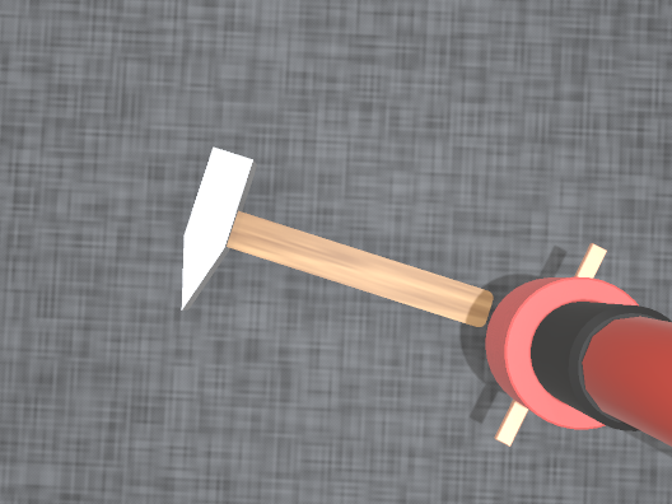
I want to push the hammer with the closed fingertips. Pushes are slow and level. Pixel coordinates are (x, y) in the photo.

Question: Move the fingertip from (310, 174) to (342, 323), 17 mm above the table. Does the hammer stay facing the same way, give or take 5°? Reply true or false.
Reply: false
